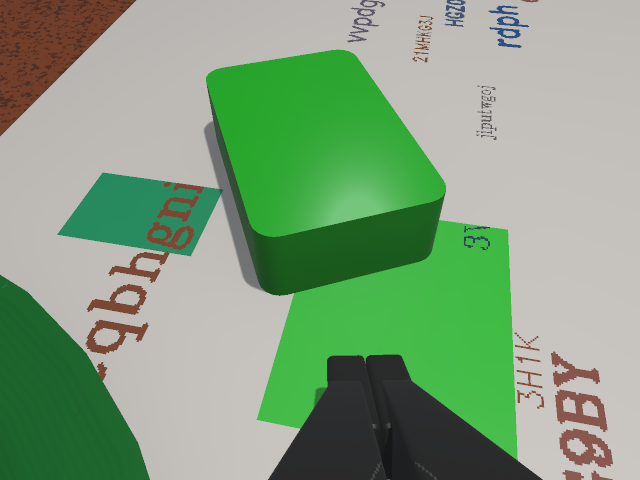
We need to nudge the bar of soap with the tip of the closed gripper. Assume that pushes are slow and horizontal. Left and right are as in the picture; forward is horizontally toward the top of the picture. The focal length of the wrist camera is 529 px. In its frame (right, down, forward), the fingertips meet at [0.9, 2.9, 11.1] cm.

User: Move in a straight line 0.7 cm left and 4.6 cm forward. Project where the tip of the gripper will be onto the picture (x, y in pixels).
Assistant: [328, 218]

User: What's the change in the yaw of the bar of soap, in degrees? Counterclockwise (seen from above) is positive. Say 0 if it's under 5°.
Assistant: 0
